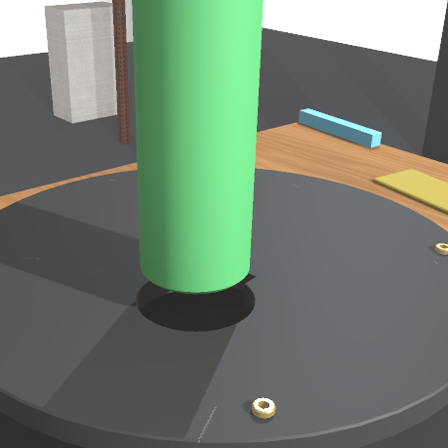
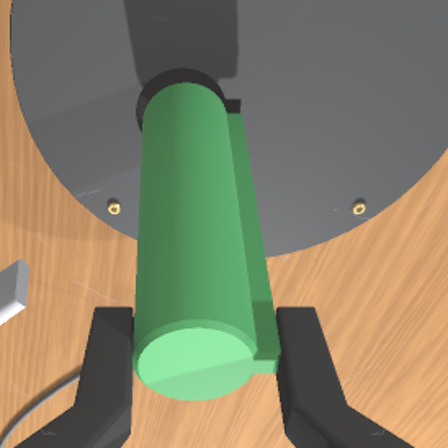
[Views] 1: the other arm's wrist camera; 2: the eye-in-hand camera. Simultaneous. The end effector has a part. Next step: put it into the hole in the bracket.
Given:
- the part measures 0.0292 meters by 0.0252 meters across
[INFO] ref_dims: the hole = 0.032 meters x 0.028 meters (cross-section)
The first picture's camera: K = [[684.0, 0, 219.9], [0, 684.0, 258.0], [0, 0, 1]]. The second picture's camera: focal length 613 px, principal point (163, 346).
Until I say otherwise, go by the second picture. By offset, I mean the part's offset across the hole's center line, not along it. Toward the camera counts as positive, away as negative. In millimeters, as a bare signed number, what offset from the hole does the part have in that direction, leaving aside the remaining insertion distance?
1.0
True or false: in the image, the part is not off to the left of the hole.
True
